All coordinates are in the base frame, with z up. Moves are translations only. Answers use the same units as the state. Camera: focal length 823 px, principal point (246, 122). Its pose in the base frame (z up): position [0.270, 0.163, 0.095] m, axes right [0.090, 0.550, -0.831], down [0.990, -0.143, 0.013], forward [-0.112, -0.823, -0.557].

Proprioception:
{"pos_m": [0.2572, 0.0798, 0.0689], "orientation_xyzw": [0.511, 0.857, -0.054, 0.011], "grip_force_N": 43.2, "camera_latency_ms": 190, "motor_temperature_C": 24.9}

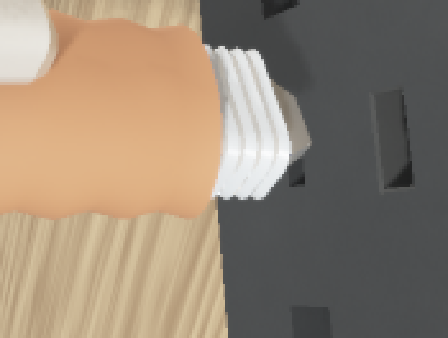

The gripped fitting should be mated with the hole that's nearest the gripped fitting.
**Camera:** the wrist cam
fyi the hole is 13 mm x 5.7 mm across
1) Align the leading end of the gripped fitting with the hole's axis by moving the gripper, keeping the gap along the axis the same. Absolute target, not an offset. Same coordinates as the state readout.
[0.2592, 0.0792, 0.0689]

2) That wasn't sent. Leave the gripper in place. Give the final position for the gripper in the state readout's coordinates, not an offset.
[0.2572, 0.0798, 0.0689]
